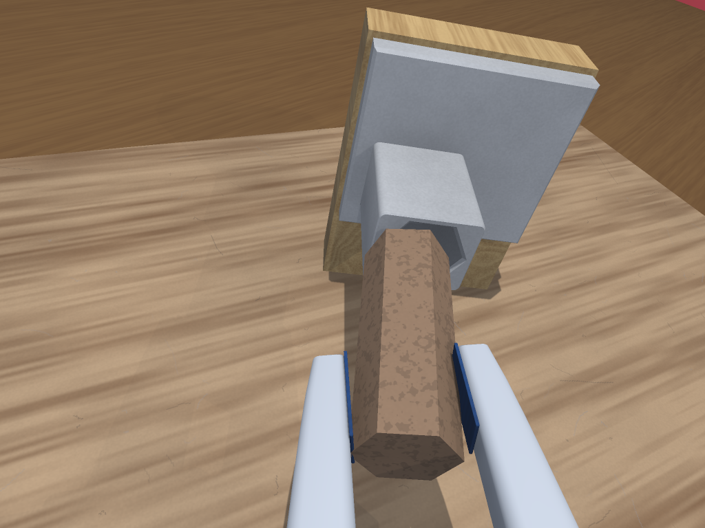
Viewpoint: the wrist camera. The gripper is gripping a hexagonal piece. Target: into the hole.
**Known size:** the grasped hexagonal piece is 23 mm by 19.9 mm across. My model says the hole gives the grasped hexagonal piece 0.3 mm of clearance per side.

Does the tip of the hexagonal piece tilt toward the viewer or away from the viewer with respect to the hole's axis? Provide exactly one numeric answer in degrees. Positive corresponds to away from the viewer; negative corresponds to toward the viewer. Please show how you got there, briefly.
Tip at x=406, y=256
50 mm back along its center line: x=405, y=423
If it were straight, that would be at x=427, y=421
The difference has a component of 1.5 px away from the viewer
At about 2.47 px/mm, that's 1.5 / 2.47 = 0.6 mm
Its back end leans asin(0.6 / 50) = 1° that way, so its tip points toward the viewer
=> -1

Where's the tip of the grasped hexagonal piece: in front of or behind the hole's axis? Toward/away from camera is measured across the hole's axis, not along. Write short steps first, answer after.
Tip at x=406, y=256, hole at x=421, y=255
Gap along the axis ≈ 1.2 mm
Pushed straight in, it lands at x=406, y=253
Its miss has a component of 3.7 px toward the viewer
Scale that way ≈ 2.62 px/mm
Offset = 3.7 / 2.62 = 1.4 mm
=> in front

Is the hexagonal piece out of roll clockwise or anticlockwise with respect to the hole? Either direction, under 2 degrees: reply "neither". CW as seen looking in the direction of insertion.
anticlockwise

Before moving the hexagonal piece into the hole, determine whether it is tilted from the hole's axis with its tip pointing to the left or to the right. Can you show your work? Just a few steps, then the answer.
Tip at x=406, y=256
50 mm back along its center line: x=405, y=423
If it were straight, that would be at x=427, y=421
The difference has a component of 22.1 px to the left
At about 4.83 px/mm, that's 22.1 / 4.83 = 4.6 mm
Its back end leans asin(4.6 / 50) = 5° that way, so its tip points to the right
=> right
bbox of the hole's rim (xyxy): [381, 224, 461, 282]
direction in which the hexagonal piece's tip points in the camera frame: [0.07, -0.71, 0.70]
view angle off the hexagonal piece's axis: 44 degrees
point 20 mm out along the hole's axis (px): x=430, y=309
